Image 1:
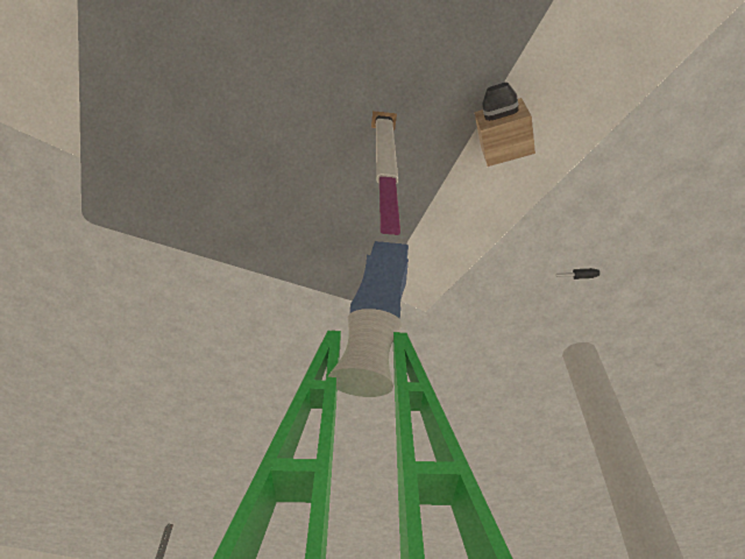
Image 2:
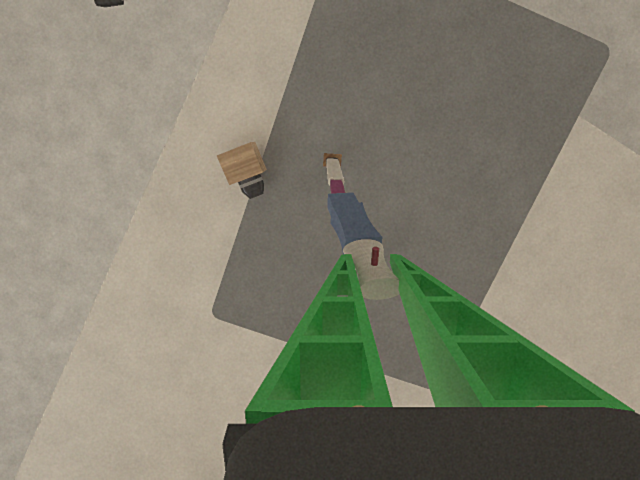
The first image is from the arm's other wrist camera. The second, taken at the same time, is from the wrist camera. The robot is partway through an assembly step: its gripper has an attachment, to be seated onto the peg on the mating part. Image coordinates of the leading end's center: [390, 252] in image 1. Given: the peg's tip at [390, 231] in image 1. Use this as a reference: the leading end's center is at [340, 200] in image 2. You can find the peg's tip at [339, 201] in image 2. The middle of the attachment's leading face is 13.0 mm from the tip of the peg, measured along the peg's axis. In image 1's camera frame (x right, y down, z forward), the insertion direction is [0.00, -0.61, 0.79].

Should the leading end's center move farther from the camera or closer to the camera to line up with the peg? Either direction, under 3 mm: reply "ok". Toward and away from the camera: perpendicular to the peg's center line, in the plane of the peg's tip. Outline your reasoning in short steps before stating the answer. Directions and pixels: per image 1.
Image 1: leading end at [390, 252], peg at [390, 231]
Image 2: leading end at [340, 200], peg at [339, 201]
Let g be the gap along the axis, d the offset away from image 1's camera, and s the offset to the right in image 1
s ≈ -0.4 mm
In image 1 it looks 10.1 mm out along the axis: 0.53 g + 0.85 d = 10.1
In image 2 it looks -0.3 mm out along the axis: 0.26 g - 0.96 d - 0.08 s = -0.3
Solving: g = 12.9 mm, d = 3.8 mm
=> closer

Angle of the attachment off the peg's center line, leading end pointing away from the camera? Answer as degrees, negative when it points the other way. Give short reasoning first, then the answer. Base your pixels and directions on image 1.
Leading end at [390, 252]
50 mm back along its center line: [378, 306]
If it were straight, that would be at [394, 323]
The difference has a component of 15.6 px closer to the camera
At about 1.89 px/mm, that's 15.6 / 1.89 = 8.3 mm
Its rear end leans asin(8.3 / 50) = 10° that way, so its leading end points farther from the camera
=> 10

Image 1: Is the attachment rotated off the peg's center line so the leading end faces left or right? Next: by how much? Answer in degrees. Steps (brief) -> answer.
Leading end at [390, 252]
50 mm back along its center line: [378, 306]
If it were straight, that would be at [394, 323]
The difference has a component of 15.6 px left
At about 2.54 px/mm, that's 15.6 / 2.54 = 6.1 mm
Its rear end leans asin(6.1 / 50) = 7° that way, so its leading end points right
=> right, 7°

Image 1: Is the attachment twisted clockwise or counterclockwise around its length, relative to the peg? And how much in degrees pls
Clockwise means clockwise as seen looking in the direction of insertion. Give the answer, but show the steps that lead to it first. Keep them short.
Across its leading end, its midline runs from [373, 250] to [407, 253]
Matched to the peg, that would run from [374, 249] to [407, 255]
So it's rolled about 4° counterclockwise
=> counterclockwise, 4°
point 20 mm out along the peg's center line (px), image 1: [391, 253]
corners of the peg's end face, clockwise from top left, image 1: [380, 226], [401, 228], [399, 235], [379, 233]
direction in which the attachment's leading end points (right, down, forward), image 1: [0.13, -0.47, 0.87]
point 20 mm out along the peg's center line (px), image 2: [341, 209]
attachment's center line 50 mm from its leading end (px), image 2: [358, 238]
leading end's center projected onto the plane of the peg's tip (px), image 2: [339, 195]
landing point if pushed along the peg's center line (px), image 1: [390, 237]
